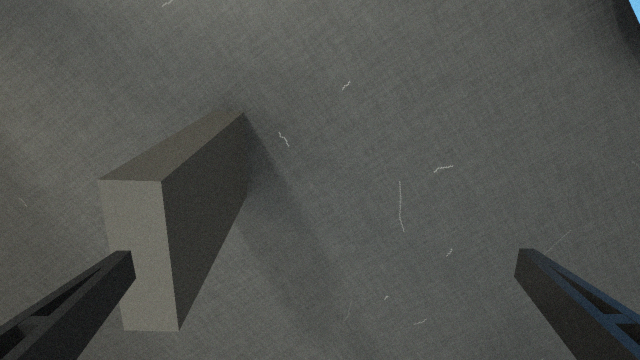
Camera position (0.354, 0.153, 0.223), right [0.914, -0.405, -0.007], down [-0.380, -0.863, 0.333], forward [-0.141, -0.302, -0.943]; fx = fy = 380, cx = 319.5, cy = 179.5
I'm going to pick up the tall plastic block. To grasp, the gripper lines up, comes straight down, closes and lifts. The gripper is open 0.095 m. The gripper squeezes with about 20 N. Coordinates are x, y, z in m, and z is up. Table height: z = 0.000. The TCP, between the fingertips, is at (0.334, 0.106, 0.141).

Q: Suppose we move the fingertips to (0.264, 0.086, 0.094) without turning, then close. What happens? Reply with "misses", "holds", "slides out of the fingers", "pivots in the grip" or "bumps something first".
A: misses

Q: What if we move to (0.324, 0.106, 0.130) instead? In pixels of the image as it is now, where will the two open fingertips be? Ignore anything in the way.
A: (121, 255) and (462, 254)

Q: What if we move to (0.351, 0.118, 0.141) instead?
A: (165, 199) and (574, 197)

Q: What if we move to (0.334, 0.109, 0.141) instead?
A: (126, 254) and (513, 252)
